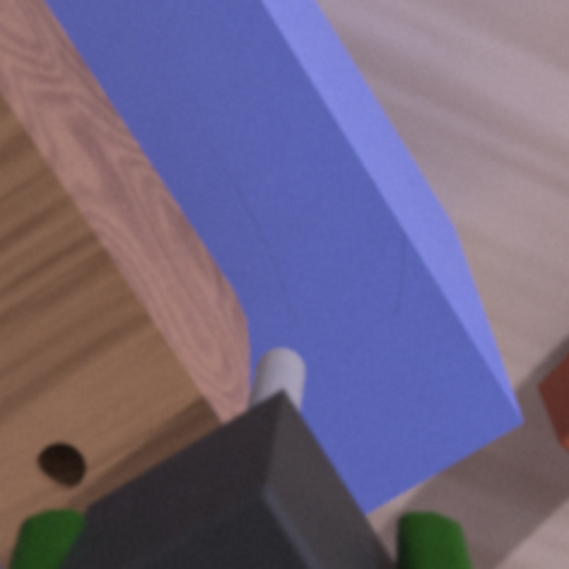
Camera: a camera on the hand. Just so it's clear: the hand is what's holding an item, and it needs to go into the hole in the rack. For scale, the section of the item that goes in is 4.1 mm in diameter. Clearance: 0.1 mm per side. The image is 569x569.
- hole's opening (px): (60, 466)
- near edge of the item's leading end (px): (283, 347)
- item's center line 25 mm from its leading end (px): (265, 448)
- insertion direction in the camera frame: [0.01, -0.36, 0.93]
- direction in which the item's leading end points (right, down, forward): [0.06, -0.30, 0.95]
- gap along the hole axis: 4.0 mm
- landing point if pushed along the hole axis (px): (280, 357)
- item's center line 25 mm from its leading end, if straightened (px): (285, 469)
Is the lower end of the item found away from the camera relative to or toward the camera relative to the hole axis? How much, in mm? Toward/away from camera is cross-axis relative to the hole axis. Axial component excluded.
11.7 mm toward
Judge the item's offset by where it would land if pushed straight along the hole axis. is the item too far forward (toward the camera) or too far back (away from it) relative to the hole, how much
too far forward, 11.7 mm
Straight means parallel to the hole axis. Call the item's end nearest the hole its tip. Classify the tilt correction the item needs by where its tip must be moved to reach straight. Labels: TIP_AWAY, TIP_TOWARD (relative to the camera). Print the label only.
TIP_TOWARD
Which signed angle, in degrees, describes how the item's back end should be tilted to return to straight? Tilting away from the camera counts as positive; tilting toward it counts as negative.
+3.2°
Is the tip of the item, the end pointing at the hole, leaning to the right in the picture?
Yes
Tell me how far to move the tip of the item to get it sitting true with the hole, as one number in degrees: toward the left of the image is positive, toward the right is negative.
3.7°
